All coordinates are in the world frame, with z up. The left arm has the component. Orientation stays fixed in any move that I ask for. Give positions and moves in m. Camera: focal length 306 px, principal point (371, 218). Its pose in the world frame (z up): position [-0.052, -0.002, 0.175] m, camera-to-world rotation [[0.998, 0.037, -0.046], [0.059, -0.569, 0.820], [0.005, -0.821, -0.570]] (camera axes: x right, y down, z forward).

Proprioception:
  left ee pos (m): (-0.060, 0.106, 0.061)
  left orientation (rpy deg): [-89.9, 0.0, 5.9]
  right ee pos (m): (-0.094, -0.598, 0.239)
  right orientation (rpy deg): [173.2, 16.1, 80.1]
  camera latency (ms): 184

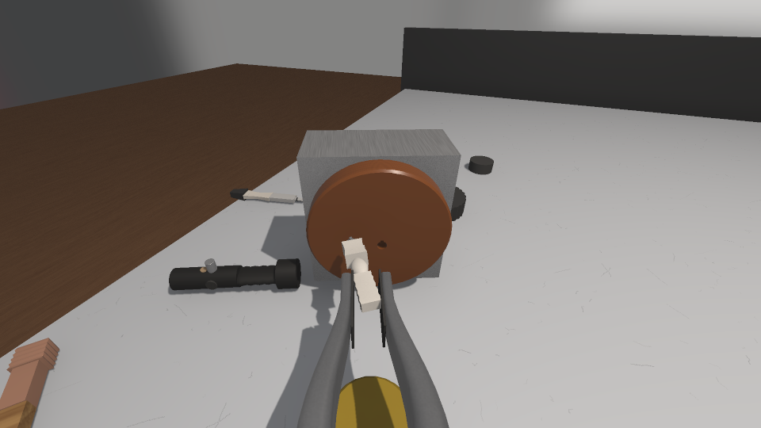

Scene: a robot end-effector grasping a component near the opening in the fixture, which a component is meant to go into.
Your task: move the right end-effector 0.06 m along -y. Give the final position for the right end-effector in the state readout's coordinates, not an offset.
(-0.094, -0.658, 0.239)

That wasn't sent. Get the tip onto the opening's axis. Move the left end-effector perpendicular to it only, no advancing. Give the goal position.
(-0.040, 0.108, 0.052)
